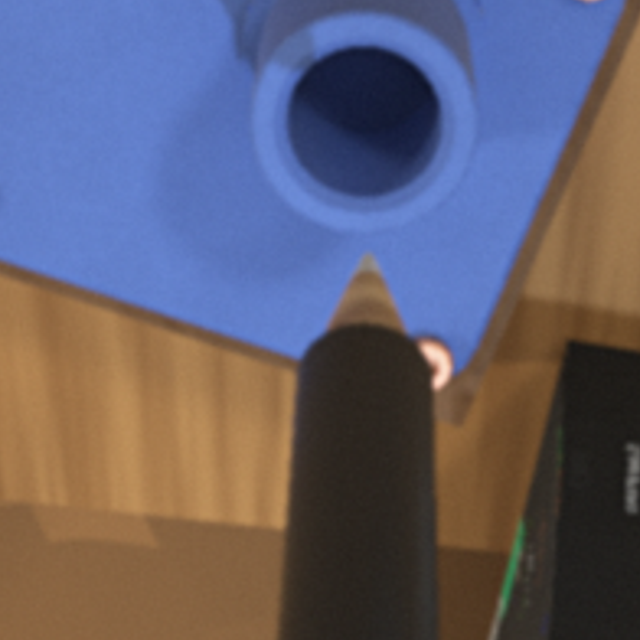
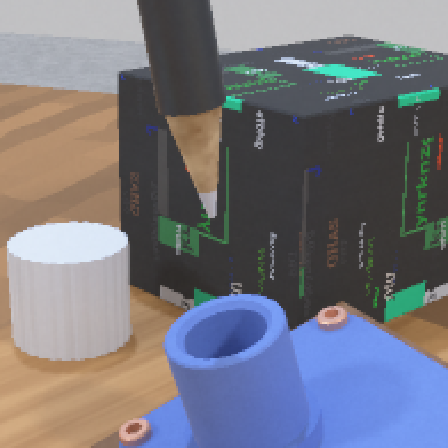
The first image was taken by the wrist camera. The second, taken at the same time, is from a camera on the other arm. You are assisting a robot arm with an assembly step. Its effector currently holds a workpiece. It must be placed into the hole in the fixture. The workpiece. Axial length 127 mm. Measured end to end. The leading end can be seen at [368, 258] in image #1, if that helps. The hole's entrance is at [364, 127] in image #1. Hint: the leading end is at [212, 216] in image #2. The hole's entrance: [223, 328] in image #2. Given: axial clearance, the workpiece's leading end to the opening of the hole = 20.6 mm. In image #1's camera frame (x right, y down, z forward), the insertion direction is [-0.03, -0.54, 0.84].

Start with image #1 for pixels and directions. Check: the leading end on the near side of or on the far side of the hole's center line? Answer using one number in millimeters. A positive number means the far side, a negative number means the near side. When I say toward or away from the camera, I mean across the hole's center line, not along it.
+5.6
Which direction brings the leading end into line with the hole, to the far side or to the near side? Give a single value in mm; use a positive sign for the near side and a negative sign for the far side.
+5.6
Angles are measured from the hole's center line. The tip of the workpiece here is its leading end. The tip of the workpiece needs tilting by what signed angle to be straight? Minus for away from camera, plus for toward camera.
-7°
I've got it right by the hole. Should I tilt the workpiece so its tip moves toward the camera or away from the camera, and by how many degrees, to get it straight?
Tip away from the camera, 7°
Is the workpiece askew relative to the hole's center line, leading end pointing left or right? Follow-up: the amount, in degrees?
0 degrees
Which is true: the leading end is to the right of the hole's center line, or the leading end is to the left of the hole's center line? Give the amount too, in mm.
right, 0.6 mm
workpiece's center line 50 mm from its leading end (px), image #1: [359, 595]
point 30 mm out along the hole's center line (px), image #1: [362, 241]
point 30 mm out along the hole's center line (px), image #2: [180, 185]
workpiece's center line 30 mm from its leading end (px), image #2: [183, 54]
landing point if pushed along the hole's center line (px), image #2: [239, 311]
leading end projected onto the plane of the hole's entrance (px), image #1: [369, 179]
